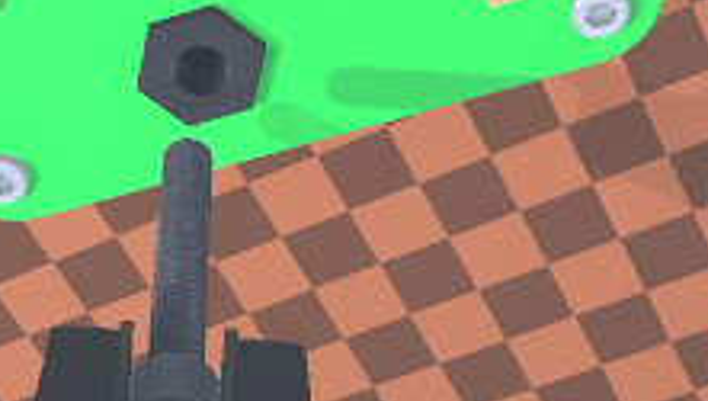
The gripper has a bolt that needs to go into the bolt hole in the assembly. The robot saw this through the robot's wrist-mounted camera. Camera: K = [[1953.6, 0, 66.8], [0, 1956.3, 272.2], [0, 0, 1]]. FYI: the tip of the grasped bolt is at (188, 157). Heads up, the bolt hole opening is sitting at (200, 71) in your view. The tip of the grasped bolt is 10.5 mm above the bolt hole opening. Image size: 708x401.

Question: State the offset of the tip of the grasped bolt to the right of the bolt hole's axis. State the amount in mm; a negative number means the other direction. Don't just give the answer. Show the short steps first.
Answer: Leading end at (188, 157), bolt hole at (200, 71)
Gap along the axis ≈ 10.5 mm
Pushed straight in, it lands at (192, 84)
Its miss has a component of 7.6 px to the left
Scale that way ≈ 12.18 px/mm
Offset = 7.6 / 12.18 = 0.6 mm
Final answer: -0.6
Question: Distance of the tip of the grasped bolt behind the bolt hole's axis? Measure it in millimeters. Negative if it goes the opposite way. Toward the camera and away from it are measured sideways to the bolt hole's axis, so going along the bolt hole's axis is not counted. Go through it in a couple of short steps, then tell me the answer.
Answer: Leading end at (188, 157), bolt hole at (200, 71)
Gap along the axis ≈ 10.5 mm
Pushed straight in, it lands at (192, 84)
Its miss has a component of 13.6 px away from the viewer
Scale that way ≈ 10.28 px/mm
Offset = 13.6 / 10.28 = 1.3 mm
Final answer: +1.3
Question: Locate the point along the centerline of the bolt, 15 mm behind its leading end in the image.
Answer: (181, 276)
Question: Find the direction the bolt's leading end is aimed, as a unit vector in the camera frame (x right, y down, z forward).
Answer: [0.08, -0.62, 0.78]
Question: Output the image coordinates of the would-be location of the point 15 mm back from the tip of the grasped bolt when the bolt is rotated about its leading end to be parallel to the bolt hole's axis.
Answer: (181, 276)
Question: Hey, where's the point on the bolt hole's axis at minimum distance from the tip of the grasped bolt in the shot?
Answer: (196, 143)
